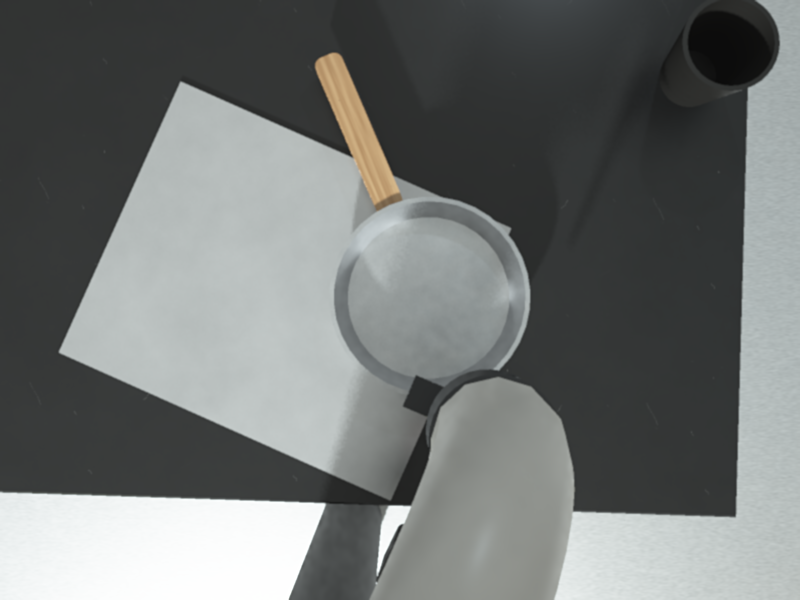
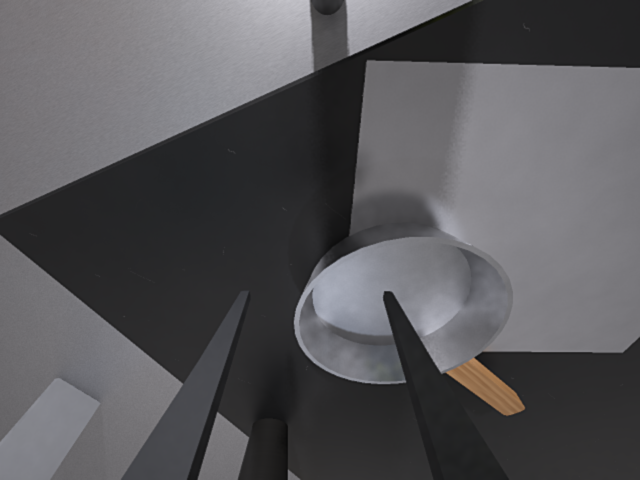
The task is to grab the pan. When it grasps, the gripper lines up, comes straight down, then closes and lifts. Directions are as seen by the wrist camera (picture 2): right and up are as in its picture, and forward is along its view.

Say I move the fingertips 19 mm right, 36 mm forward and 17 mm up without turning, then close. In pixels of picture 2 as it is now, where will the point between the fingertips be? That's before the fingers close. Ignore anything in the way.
(348, 255)

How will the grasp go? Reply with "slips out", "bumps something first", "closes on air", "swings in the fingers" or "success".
swings in the fingers

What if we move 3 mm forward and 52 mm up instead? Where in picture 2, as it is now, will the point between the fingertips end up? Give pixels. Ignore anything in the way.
(316, 186)

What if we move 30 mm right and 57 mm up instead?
(380, 176)
